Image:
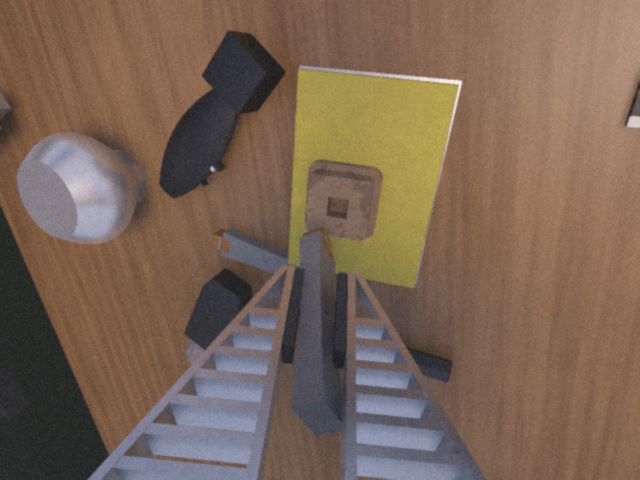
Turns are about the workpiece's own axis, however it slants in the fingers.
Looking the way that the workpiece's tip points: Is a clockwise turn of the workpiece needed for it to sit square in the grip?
Yes
